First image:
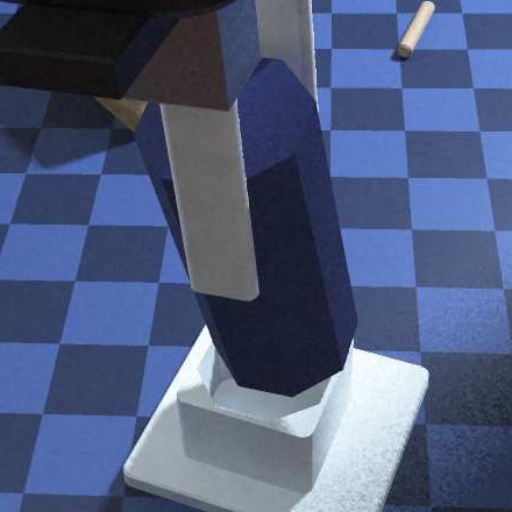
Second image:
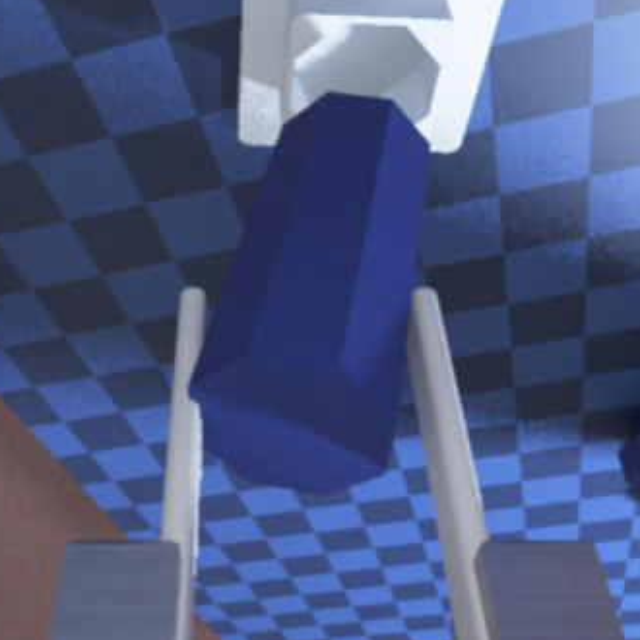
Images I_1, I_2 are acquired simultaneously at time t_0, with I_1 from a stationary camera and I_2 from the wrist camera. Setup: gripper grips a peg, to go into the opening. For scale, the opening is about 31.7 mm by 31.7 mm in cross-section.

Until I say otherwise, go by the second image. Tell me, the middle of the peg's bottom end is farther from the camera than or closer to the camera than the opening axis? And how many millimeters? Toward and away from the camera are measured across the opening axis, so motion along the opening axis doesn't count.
Farther, 5.3 mm

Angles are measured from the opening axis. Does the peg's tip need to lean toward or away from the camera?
It needs to lean toward the camera.

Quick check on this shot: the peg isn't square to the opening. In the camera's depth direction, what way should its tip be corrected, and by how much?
Toward the camera, 7°
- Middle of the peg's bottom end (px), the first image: [285, 333]
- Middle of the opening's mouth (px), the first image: [266, 366]
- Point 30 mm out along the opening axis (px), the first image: [263, 278]
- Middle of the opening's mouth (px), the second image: [363, 89]
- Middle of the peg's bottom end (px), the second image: [352, 160]
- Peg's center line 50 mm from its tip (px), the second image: [313, 323]
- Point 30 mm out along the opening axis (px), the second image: [376, 177]
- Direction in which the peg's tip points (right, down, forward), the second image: [0.22, -0.69, 0.69]
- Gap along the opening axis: 17.1 mm
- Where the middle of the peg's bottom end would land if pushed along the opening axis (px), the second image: [346, 111]
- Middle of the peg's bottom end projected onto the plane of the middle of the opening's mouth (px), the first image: [286, 382]

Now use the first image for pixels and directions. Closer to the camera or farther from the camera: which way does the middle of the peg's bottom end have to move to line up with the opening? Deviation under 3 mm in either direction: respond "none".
Farther

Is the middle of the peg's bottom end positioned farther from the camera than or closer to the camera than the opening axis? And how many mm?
Closer, 5.1 mm
